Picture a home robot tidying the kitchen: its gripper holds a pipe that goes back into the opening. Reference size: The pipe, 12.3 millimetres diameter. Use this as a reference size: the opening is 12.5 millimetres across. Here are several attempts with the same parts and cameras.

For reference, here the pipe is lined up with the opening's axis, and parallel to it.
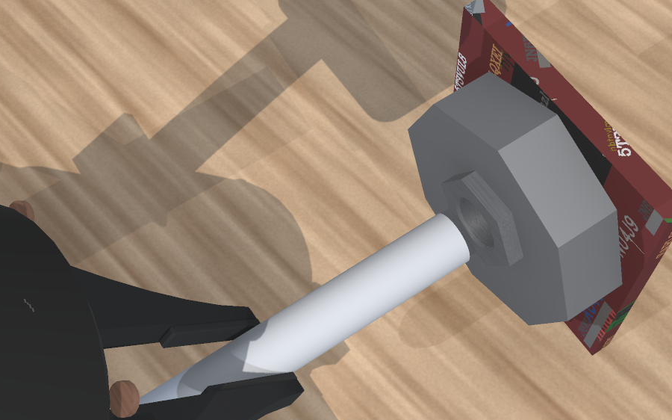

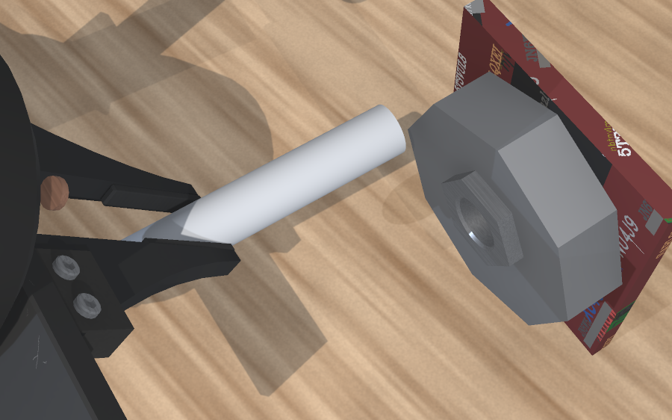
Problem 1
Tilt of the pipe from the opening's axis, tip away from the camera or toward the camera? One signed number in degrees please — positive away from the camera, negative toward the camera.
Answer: 2
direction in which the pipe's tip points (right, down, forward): [0.84, -0.47, 0.26]
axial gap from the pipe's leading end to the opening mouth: 2 mm

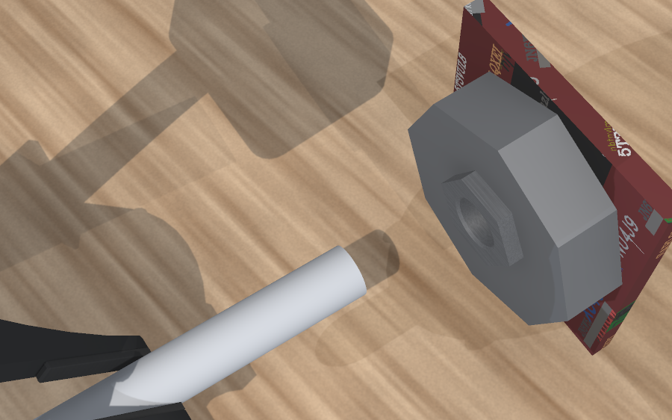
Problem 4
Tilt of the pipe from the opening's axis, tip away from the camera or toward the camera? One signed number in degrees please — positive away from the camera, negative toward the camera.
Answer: 2
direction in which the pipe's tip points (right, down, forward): [0.84, -0.47, 0.26]
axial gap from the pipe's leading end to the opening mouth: 28 mm

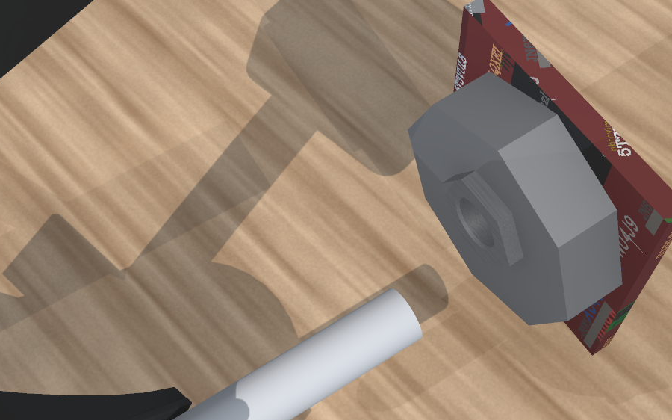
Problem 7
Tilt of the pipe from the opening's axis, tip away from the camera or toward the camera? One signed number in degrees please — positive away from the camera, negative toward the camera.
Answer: 0
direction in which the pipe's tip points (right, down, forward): [0.84, -0.48, 0.23]
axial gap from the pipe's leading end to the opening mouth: 25 mm

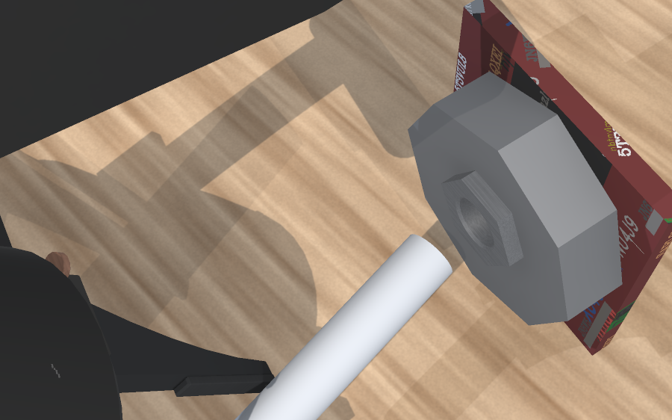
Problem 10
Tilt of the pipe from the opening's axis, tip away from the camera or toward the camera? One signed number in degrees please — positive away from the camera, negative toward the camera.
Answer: 0
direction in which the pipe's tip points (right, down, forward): [0.68, -0.69, 0.24]
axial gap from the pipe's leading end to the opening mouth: 12 mm

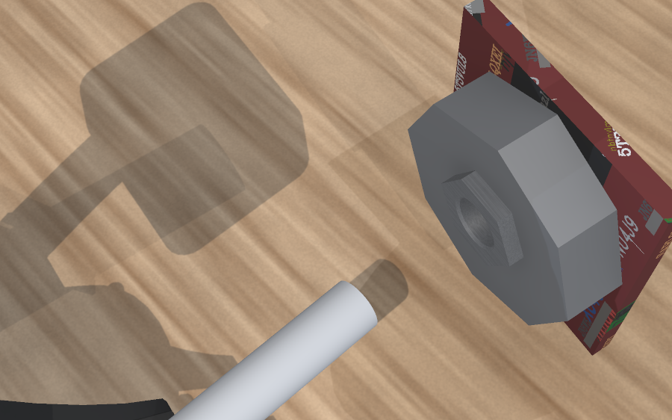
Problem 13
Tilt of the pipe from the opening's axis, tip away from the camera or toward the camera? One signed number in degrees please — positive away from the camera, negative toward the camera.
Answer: 8
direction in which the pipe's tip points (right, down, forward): [0.74, -0.57, 0.36]
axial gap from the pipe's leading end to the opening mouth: 31 mm

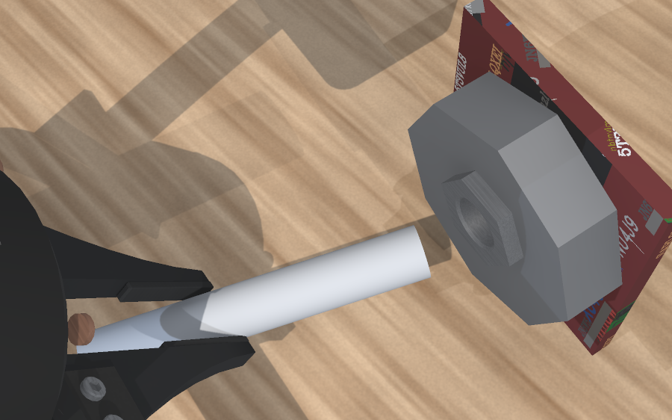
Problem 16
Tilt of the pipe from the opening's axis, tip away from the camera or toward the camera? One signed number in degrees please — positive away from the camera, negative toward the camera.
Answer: -13
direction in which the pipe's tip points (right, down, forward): [0.95, -0.31, -0.01]
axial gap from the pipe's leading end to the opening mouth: 12 mm

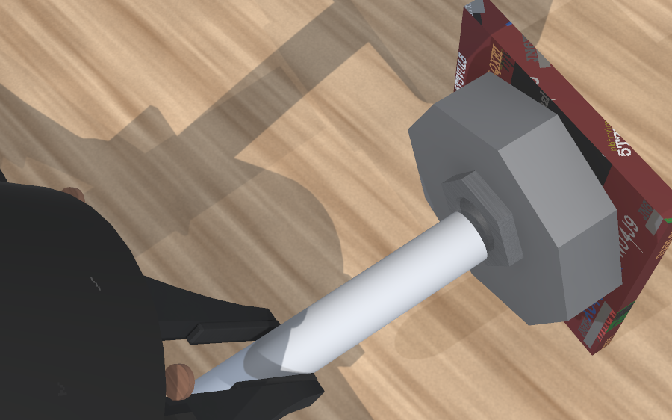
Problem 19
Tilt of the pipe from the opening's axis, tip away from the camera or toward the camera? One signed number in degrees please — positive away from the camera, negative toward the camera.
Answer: -2
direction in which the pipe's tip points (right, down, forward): [0.83, -0.52, 0.18]
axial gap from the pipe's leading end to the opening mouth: 3 mm
